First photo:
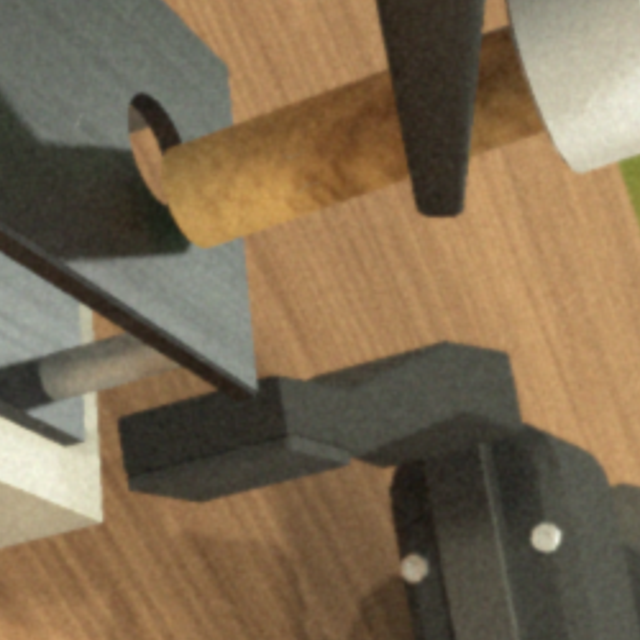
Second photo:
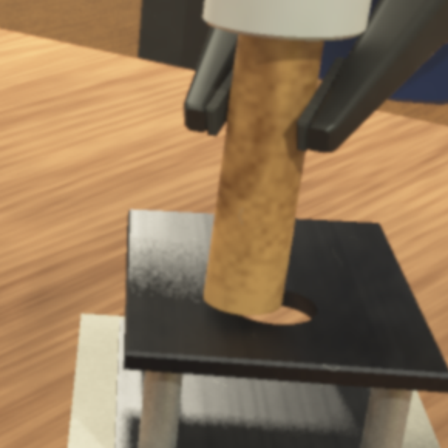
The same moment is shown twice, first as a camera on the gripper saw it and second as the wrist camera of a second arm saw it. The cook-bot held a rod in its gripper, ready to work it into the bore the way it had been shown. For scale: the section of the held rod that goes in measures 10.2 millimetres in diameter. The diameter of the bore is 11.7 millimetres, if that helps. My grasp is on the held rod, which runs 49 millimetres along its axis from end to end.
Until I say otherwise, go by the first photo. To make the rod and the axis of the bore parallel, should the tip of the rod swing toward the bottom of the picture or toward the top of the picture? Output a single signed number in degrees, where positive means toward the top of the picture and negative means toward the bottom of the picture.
2
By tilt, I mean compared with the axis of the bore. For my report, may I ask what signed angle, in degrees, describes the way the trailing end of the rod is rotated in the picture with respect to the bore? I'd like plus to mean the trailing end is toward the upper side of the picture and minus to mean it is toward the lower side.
+2°
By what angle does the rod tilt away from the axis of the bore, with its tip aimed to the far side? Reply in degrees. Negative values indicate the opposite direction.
1
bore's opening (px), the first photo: [159, 151]
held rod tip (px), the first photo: [190, 198]
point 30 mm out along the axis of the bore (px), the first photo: [447, 60]
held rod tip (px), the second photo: [242, 300]
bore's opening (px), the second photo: [273, 305]
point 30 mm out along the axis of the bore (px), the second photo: [302, 91]
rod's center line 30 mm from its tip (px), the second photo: [274, 80]
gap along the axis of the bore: 2 mm
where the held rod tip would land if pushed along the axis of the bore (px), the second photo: [240, 310]
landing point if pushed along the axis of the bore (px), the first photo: [175, 202]
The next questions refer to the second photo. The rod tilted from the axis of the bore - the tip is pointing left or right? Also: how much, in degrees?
left, 1°
